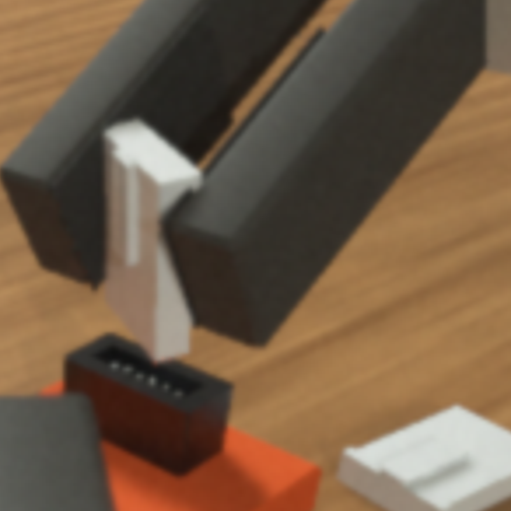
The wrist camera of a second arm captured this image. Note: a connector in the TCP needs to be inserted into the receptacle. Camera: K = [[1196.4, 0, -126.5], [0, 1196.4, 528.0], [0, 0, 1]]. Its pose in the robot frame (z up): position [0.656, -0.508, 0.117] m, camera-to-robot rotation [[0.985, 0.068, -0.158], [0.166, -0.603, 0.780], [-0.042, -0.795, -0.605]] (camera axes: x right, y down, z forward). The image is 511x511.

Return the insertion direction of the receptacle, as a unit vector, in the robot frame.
[0.00, 0.00, -1.00]

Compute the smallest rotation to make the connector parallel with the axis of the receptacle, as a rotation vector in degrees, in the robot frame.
[-4, 5, 0]

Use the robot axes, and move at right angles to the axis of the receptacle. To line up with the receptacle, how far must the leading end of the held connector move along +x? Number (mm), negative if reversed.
1.4

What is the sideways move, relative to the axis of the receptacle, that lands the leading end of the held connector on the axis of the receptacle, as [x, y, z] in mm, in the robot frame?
[1.4, 8.5, 0.0]

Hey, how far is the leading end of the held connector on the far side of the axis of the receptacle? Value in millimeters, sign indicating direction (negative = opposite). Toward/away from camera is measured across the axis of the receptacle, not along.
-8.6

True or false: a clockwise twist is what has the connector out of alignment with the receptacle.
True

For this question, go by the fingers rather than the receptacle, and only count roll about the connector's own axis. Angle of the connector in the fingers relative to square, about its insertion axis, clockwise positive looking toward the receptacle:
+28°

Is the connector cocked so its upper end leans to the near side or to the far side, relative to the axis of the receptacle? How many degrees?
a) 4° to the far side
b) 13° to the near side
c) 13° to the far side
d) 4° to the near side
d

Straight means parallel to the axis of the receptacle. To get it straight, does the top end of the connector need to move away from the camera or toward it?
Away

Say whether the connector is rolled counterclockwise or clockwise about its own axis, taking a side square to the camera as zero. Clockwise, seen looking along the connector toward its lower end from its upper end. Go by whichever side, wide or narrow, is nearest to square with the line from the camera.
counterclockwise

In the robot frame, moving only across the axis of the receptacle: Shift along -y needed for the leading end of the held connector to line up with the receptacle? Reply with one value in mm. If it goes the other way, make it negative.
-8.5

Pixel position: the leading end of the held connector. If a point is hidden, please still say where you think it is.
(145, 328)

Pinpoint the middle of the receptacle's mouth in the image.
(147, 370)

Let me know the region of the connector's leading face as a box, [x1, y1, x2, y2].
[105, 296, 188, 363]

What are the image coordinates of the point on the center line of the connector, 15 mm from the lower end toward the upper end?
(147, 234)

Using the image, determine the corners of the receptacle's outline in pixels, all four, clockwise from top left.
(90, 356), (112, 344), (206, 384), (184, 398)

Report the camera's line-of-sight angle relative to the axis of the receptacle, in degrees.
60°

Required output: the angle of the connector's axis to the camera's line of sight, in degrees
58°

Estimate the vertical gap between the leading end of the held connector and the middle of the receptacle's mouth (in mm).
11.7 mm

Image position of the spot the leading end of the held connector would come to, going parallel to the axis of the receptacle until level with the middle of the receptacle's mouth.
(138, 397)
